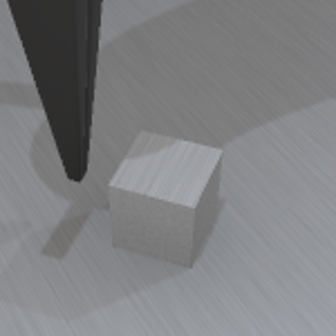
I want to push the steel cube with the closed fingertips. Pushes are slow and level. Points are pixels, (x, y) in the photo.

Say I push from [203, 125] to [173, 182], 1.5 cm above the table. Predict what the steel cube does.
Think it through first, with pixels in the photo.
In the photo, it goes mostly down.
The center of mass is at [166, 199].
The push's line passes through the center of mass.
Pushing down, through the center of mass, slides it with almost no turn.
Answer: It slides along with almost no turn.
